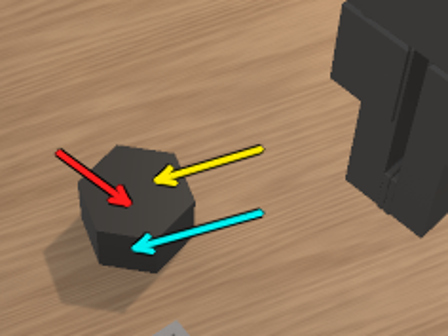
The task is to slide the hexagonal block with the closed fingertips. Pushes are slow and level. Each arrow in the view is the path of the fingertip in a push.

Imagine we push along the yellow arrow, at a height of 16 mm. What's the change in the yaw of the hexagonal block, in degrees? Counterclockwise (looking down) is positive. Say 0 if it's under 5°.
21

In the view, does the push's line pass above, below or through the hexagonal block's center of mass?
Above it
